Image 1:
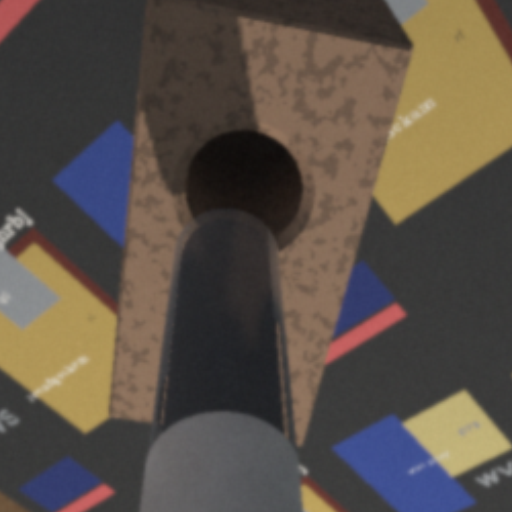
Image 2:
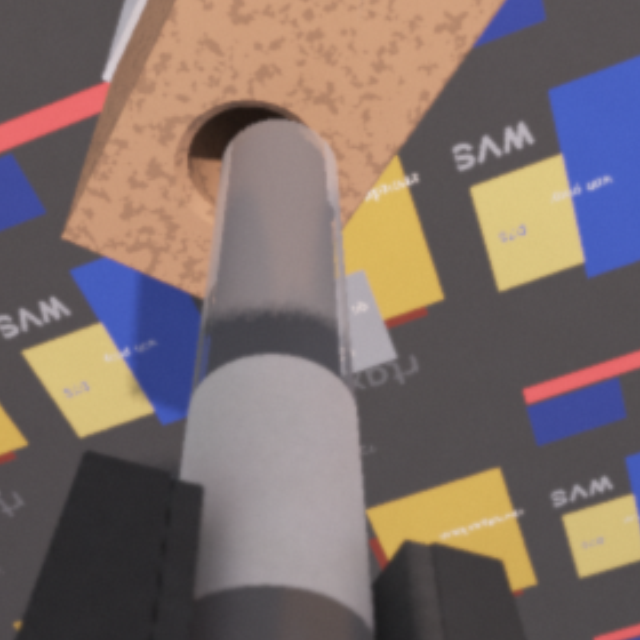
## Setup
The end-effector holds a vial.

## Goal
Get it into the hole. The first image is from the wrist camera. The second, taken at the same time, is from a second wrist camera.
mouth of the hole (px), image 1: (243, 194)
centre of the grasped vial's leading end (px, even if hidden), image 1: (226, 256)
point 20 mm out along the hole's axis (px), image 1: (240, 254)
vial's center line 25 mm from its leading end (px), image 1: (224, 352)
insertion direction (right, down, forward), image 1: [0.02, -0.62, 0.79]
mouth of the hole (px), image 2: (249, 170)
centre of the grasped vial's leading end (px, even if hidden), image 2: (279, 170)
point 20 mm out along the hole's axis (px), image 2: (247, 253)
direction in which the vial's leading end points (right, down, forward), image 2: [-0.01, -0.63, 0.77]
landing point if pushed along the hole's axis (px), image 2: (278, 140)
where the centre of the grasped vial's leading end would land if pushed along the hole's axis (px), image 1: (228, 231)
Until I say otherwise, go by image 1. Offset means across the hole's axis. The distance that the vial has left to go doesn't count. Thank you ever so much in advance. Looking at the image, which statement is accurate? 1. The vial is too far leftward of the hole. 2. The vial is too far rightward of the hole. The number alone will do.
1
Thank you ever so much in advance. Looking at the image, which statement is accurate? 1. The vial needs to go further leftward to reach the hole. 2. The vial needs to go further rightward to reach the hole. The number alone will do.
2
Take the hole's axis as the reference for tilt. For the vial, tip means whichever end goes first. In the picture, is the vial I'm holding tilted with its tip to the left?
Yes
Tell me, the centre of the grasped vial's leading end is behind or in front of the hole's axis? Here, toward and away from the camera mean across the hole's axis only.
behind
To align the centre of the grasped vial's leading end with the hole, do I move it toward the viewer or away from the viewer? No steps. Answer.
toward
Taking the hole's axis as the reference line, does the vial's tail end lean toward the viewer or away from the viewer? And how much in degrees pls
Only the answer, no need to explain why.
1° away
